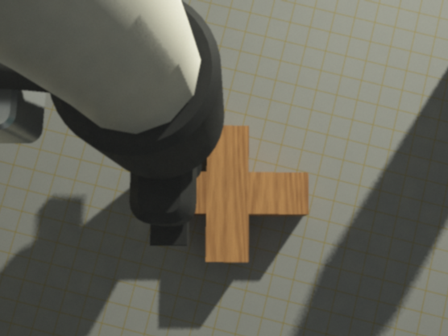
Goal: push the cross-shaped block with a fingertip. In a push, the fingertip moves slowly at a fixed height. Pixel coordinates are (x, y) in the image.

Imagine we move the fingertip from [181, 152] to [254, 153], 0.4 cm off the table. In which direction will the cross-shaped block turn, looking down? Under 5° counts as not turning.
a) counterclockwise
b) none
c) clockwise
c

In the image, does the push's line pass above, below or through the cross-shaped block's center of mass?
Above it

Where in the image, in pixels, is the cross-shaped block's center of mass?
[227, 194]

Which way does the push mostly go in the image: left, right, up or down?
right
